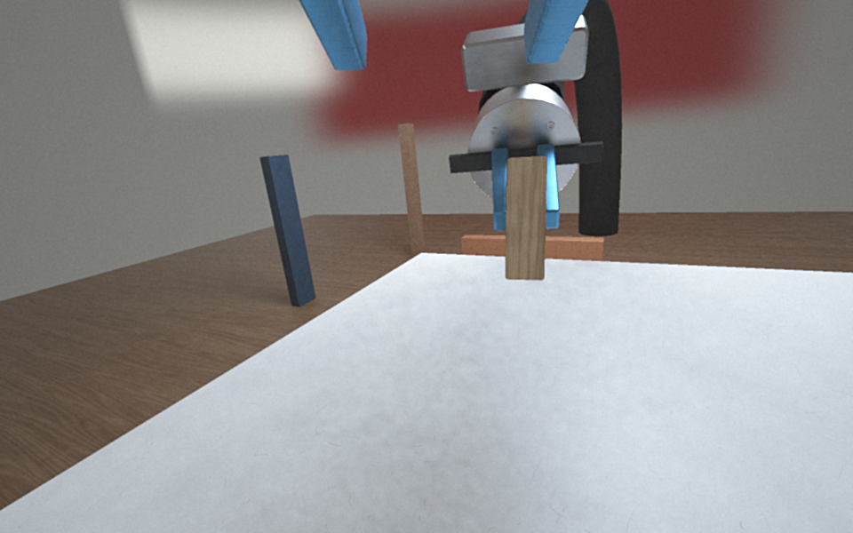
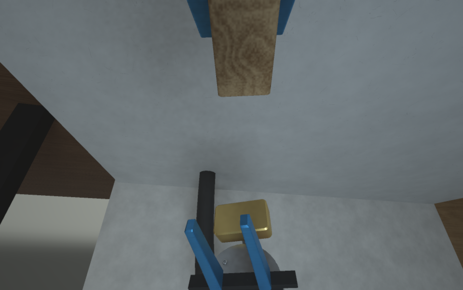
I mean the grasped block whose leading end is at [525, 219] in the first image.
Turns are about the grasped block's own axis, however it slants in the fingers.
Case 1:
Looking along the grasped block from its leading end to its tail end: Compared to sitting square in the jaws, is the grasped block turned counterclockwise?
No
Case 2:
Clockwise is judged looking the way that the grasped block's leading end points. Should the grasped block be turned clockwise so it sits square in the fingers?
Yes
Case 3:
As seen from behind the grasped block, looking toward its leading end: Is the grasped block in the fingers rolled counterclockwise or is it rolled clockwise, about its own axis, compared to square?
Counterclockwise
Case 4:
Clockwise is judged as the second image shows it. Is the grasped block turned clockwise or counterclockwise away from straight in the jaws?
Counterclockwise
